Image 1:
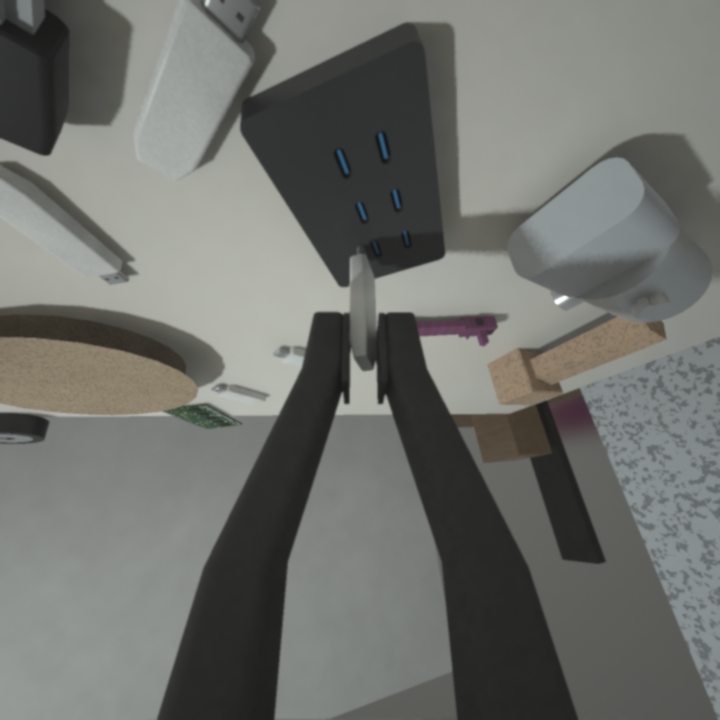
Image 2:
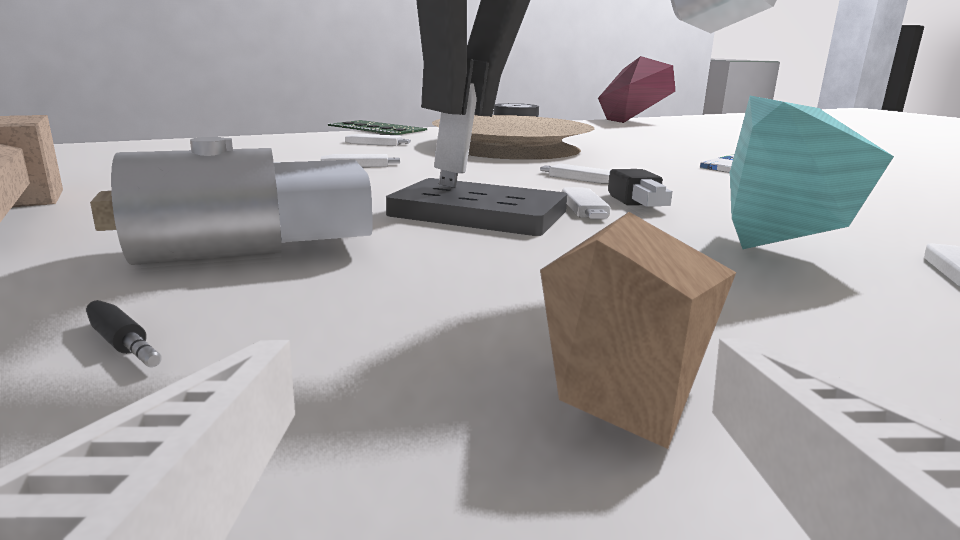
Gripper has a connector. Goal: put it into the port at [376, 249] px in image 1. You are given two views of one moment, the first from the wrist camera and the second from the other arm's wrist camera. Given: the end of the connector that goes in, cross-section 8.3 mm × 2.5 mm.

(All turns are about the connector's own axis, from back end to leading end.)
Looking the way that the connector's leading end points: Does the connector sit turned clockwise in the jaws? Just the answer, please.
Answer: No
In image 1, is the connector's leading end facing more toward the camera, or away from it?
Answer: Away
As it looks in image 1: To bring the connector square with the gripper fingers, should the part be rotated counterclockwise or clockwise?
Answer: Clockwise
